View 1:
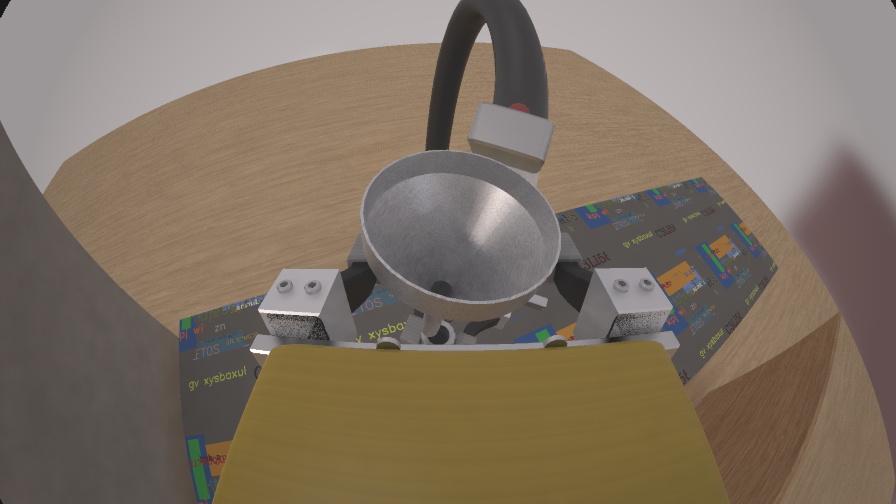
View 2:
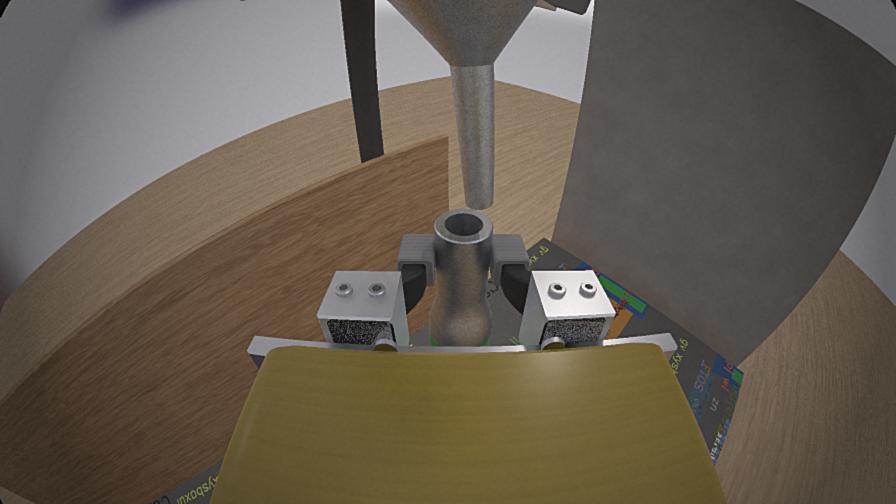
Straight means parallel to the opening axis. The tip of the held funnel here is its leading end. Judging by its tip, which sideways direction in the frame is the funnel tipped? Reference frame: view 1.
Left

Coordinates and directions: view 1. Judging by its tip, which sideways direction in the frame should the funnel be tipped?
Right

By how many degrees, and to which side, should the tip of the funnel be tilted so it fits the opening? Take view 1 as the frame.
5° to the right

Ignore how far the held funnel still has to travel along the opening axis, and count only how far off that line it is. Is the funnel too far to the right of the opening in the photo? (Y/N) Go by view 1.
N
